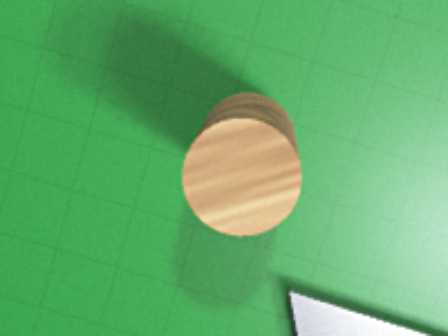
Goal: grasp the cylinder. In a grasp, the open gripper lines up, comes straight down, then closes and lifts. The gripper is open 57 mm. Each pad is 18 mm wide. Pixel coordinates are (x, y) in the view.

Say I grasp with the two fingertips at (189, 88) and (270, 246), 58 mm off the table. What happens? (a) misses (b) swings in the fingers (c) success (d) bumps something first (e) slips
c
